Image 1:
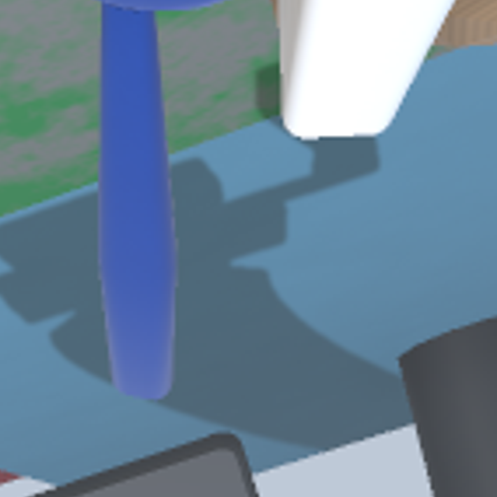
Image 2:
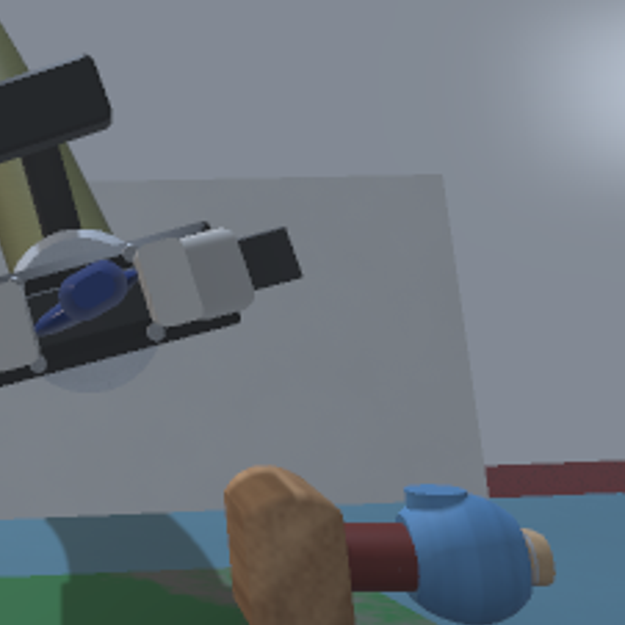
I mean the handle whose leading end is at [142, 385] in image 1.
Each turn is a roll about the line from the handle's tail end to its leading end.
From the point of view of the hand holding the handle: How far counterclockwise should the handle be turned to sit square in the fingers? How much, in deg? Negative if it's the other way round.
14
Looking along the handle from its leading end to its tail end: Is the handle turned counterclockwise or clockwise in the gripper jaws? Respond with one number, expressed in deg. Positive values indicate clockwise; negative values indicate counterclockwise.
-14
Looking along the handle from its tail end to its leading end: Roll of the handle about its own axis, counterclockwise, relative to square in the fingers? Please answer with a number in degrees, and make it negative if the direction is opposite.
-14
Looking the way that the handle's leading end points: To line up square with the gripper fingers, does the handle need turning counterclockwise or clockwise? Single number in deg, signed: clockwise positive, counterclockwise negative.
-14
